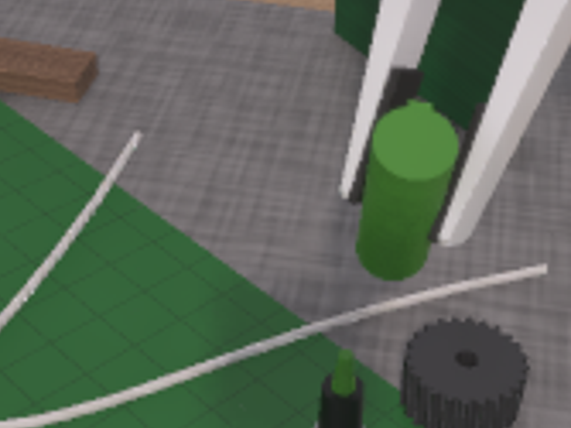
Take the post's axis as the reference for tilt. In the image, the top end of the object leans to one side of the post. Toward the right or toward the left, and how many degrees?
Toward the right, 2°

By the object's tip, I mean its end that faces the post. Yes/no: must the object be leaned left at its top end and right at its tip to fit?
yes

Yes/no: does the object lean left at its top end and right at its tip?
no

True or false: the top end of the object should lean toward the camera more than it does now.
False

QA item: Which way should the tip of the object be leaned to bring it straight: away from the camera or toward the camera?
The tip should be leaned 23° toward the camera.

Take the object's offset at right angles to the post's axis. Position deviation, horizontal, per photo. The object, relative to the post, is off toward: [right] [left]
Right

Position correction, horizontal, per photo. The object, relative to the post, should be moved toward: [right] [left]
Left

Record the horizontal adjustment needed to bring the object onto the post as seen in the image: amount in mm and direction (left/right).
7.5 mm left

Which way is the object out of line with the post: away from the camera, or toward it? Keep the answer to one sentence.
It is out of line away from the camera.

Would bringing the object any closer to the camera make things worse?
No
